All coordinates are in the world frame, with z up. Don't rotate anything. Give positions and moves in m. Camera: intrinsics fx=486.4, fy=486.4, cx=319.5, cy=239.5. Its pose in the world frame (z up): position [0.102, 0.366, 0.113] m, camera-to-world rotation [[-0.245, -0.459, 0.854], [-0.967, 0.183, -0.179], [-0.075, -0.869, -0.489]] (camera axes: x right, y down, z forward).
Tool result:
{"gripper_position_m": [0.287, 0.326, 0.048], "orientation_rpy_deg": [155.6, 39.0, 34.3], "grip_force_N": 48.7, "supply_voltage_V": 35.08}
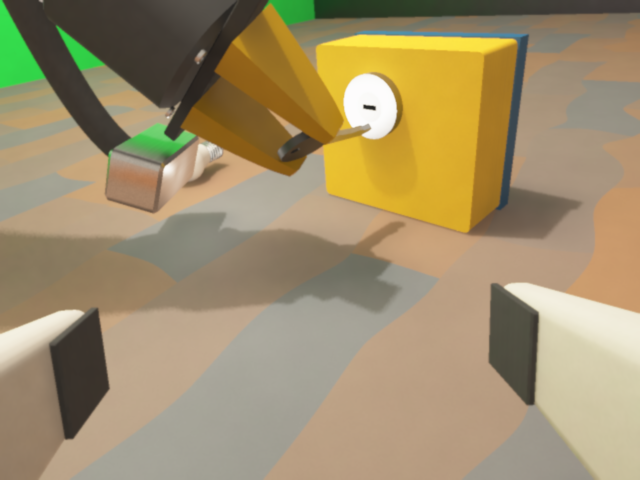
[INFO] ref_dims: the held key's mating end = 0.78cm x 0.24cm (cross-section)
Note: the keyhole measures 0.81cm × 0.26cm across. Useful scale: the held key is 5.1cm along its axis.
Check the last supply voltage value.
35.08 V
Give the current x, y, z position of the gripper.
[0.287, 0.326, 0.048]
